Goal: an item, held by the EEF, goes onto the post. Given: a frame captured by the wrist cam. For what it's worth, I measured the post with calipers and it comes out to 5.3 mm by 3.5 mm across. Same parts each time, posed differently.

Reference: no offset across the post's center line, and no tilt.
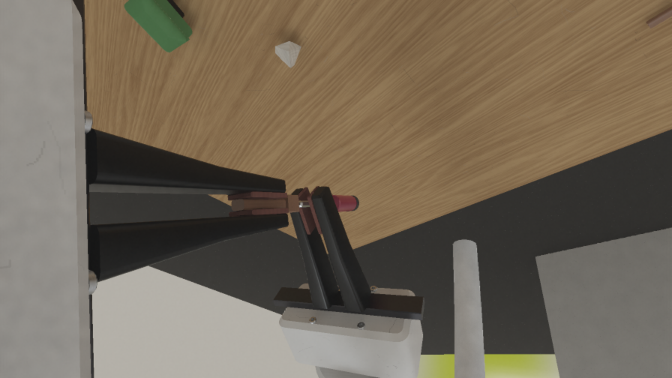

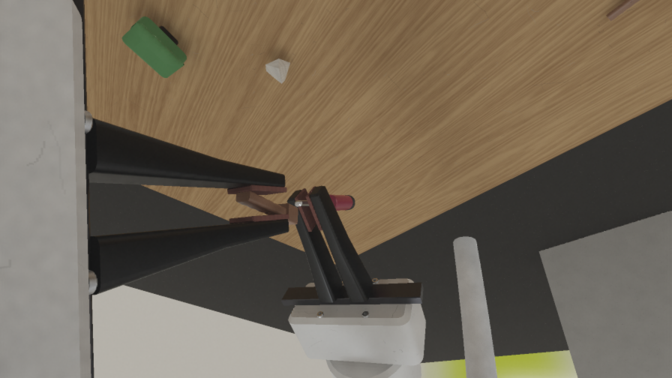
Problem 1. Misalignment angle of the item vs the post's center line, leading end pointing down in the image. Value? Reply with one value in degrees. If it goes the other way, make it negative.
15
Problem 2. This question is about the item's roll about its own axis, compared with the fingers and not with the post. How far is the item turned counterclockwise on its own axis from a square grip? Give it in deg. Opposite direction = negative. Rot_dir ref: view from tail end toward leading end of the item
-1
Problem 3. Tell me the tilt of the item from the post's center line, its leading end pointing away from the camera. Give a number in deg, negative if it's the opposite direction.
5
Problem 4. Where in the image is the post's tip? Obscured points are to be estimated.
(297, 203)

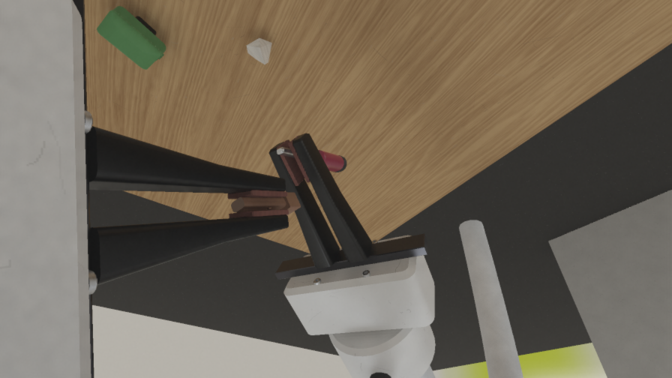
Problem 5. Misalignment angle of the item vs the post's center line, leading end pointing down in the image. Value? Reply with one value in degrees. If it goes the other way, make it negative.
0
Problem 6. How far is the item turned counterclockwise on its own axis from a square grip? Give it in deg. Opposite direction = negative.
22
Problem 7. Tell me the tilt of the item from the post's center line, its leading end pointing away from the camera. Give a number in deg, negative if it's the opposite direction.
0
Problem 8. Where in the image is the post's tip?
(279, 150)

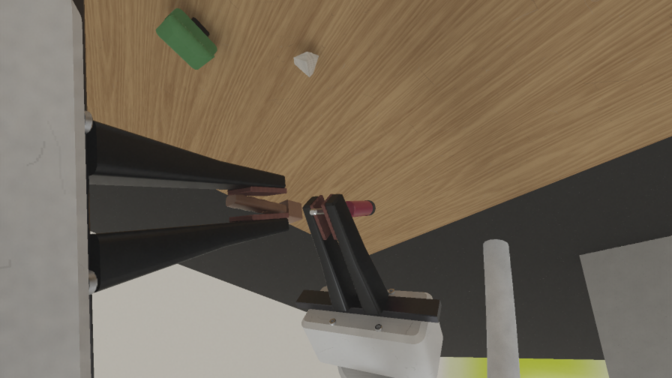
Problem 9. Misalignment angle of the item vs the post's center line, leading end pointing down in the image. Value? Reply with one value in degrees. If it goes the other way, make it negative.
12
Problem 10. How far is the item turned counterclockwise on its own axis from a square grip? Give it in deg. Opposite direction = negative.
11
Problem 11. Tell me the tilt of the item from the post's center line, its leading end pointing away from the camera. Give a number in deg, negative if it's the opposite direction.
-6
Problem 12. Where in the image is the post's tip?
(312, 211)

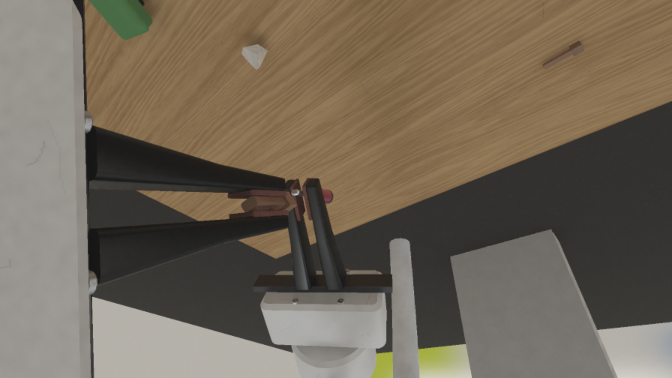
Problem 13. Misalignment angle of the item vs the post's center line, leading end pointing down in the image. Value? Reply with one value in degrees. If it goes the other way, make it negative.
-1
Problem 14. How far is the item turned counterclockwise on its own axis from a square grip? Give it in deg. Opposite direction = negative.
29
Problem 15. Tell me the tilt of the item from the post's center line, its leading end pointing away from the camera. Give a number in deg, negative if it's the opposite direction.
0
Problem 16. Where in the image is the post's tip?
(294, 192)

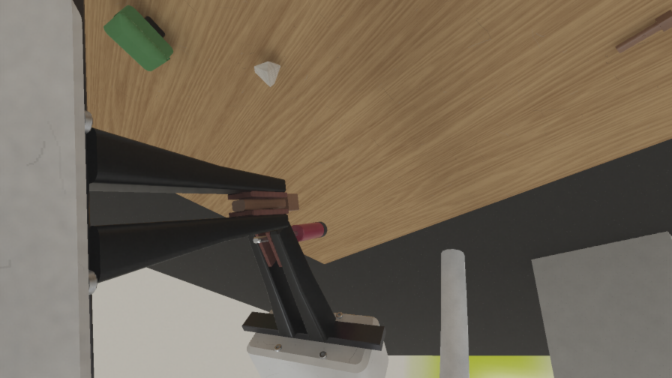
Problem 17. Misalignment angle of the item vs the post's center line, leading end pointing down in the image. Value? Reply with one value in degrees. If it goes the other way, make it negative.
-2
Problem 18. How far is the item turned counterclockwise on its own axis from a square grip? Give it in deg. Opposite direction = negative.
1
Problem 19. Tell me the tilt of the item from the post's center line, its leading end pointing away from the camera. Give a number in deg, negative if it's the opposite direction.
1
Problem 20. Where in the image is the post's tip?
(255, 240)

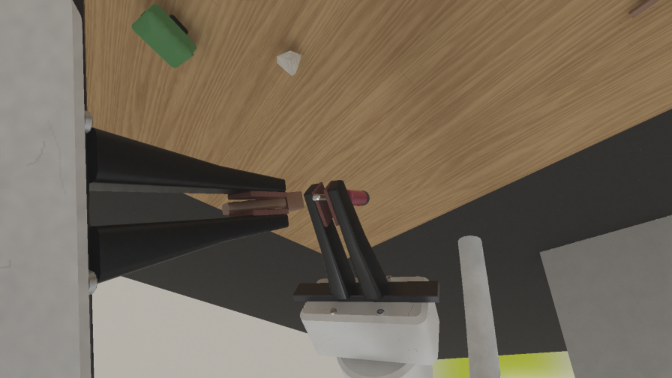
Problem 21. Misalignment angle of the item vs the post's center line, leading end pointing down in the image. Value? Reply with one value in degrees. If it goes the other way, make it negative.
-5
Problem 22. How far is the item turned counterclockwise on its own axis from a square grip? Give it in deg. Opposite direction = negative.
6
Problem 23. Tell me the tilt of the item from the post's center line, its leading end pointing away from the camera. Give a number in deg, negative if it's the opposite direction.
-20
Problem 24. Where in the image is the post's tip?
(315, 197)

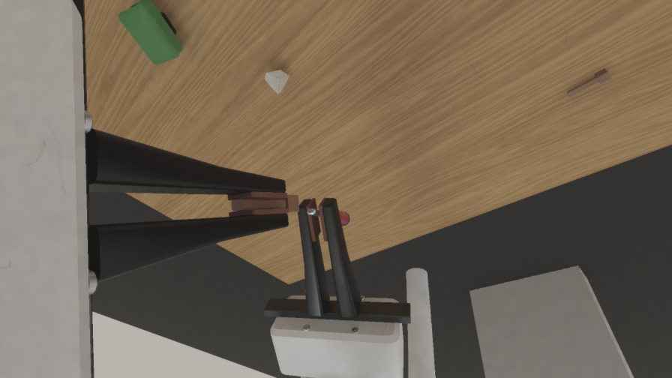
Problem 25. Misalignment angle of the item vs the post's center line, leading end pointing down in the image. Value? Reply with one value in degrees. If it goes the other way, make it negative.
-9
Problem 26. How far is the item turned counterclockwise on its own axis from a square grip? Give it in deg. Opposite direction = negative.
0
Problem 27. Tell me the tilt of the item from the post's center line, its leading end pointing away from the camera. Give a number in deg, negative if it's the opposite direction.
-9
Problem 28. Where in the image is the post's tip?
(310, 211)
